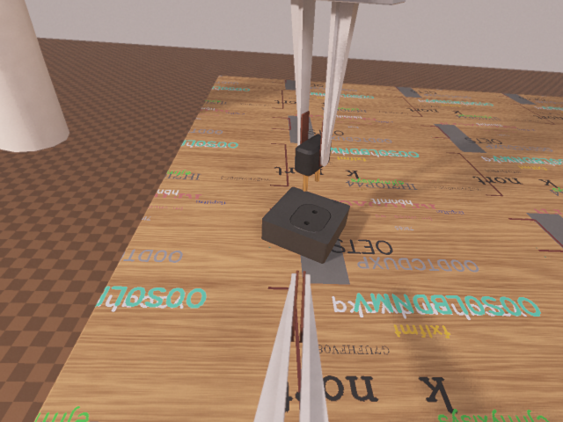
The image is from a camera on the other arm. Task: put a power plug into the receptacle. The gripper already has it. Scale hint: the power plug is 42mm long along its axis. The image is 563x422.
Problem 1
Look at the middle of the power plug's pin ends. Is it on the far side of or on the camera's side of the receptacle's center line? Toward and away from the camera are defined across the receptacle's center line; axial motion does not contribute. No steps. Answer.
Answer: Far side

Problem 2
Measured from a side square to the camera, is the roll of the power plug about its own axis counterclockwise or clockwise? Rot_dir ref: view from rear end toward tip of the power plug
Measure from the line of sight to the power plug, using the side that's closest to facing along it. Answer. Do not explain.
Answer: Clockwise

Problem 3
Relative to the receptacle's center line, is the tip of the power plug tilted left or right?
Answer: Right

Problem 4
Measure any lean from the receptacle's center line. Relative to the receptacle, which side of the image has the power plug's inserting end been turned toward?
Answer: Right

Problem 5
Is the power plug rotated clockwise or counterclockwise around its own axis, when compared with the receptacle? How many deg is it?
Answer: 10.3° clockwise

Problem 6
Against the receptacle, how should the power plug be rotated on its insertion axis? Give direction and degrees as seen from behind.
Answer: Anticlockwise 10.3°

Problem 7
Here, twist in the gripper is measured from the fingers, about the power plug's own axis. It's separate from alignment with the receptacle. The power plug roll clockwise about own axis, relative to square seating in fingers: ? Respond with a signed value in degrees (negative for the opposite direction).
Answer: 0.0
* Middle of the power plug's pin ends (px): (311, 185)
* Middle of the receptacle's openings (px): (310, 217)
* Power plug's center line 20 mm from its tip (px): (312, 165)
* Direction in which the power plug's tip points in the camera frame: [0.00, 0.79, 0.62]
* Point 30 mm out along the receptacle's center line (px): (315, 189)
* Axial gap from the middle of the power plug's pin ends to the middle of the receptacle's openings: 27.7 mm
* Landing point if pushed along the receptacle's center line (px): (307, 210)
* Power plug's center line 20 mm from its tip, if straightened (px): (313, 165)
